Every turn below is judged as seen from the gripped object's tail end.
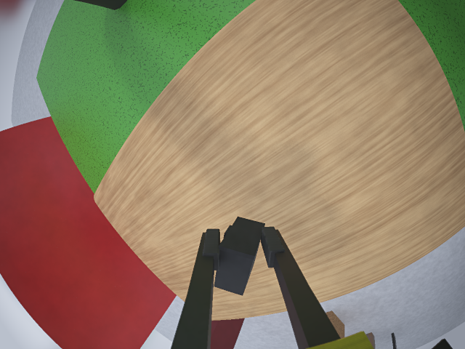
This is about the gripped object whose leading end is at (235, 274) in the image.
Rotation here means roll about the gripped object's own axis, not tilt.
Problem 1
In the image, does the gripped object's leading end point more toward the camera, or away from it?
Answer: Away

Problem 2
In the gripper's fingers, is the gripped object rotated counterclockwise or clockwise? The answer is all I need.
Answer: Clockwise
